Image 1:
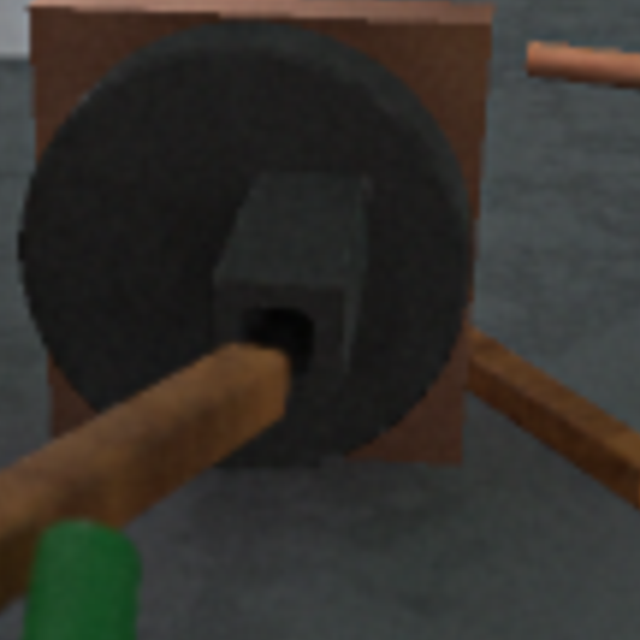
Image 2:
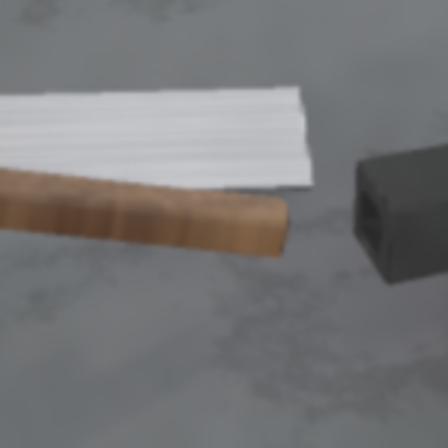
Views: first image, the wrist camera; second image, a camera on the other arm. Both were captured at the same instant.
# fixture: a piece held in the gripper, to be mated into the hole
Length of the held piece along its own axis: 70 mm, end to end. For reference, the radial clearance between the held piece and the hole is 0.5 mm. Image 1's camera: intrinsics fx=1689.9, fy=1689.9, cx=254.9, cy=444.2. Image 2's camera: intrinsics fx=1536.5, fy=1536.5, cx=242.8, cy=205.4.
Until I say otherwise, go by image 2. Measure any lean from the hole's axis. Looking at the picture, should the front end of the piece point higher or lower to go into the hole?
higher
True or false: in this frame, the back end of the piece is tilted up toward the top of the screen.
True
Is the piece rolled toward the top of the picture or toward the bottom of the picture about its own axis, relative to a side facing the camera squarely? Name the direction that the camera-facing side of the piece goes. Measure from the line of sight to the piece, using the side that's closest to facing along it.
down
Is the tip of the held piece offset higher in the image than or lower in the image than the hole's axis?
higher
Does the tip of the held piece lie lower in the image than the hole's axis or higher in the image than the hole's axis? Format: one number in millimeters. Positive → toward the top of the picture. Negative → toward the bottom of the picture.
+1.8
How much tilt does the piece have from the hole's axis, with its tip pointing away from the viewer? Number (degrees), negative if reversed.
-4
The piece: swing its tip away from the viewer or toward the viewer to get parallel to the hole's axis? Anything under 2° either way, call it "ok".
away
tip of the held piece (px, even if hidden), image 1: [254, 381]
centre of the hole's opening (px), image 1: [275, 342]
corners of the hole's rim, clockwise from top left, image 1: [238, 305], [314, 309], [312, 378], [238, 374]
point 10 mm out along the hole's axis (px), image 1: [264, 380]
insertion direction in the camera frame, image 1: [0.14, -0.46, 0.88]
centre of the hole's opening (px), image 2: [371, 223]
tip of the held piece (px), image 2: [283, 228]
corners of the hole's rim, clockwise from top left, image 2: [362, 185], [383, 216], [380, 260], [360, 229]
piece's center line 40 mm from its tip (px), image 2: [24, 200]
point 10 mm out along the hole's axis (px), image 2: [311, 234]
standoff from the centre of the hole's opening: 14.6 mm
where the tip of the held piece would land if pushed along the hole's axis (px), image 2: [370, 211]
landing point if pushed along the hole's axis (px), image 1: [271, 326]
